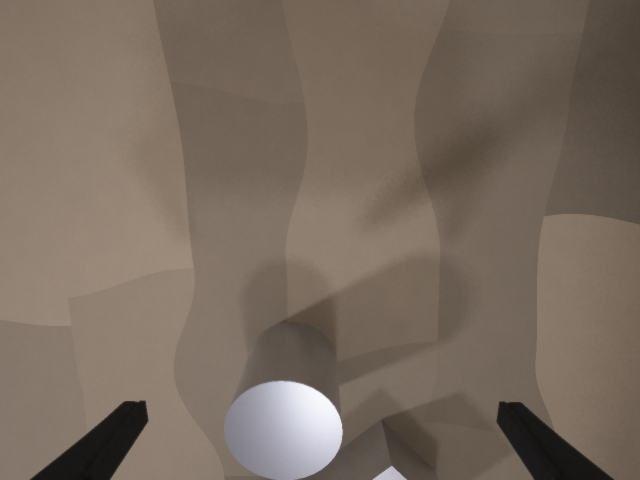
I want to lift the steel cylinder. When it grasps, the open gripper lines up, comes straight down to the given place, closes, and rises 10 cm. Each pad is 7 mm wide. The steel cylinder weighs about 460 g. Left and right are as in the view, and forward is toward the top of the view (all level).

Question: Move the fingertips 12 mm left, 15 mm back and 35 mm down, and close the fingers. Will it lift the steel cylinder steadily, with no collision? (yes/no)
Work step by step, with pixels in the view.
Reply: Open fingertips: (164, 378) and (419, 379)
Their height above the table: 22 mm
Way in: clear.
The fingers overlap it by 21 mm from their tips.
Width at the pads: 40 mm
Once gripped, the pads press on it about 5° from head-on.
Weight: about 460 g
Center of mass: (288, 392), 7 mm horizontally from the middle of where it's gripped
The pads can hold that.
Answer: yes
